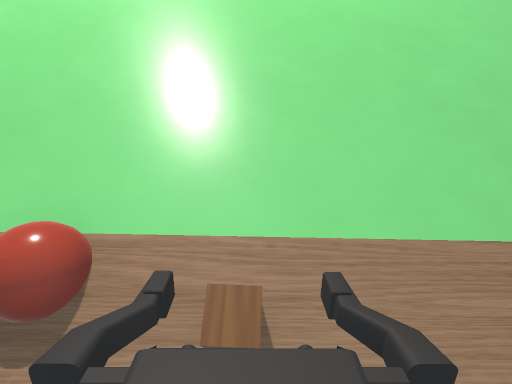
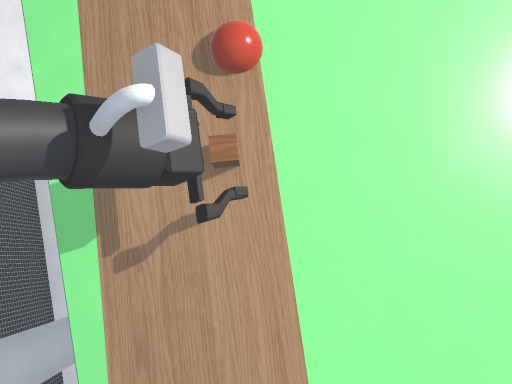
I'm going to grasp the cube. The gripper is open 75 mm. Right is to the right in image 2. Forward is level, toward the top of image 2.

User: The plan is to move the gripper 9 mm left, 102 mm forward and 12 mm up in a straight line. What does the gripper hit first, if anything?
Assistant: Nothing
